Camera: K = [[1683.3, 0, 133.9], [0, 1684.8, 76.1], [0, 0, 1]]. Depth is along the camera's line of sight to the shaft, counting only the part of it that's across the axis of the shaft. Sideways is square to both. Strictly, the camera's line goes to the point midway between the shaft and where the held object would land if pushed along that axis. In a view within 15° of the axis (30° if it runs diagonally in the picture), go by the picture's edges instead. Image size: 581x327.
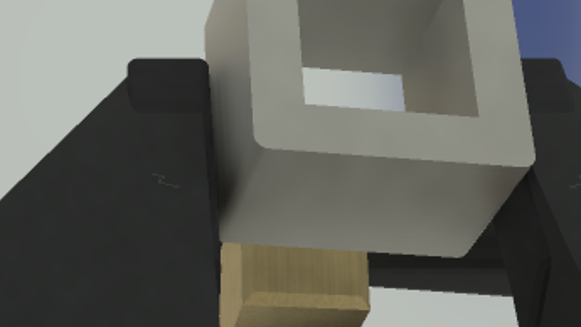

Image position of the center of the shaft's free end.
(305, 243)
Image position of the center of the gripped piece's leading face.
(331, 136)
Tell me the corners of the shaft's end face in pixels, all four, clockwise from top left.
(251, 192), (356, 197), (361, 296), (253, 291)
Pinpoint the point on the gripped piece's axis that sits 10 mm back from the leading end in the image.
(360, 81)
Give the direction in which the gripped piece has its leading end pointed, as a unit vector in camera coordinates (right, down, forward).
[-0.16, 0.52, 0.84]
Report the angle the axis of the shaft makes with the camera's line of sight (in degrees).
25
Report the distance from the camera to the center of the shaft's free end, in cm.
18.1 cm
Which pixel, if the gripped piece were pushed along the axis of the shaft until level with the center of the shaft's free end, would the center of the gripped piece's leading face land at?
(293, 233)
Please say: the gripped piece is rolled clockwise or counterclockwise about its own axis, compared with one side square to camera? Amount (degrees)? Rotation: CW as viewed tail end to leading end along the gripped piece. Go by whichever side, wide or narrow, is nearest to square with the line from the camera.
27° counterclockwise
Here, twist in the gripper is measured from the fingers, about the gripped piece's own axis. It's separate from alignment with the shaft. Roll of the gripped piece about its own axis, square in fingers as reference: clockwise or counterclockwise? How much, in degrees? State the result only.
1° counterclockwise
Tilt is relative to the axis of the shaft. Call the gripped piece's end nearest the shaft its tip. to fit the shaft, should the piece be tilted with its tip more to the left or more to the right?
right
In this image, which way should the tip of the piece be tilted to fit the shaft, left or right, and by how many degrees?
Right, 3 degrees
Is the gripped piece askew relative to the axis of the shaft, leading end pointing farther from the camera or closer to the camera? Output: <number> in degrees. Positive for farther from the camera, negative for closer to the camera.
-5
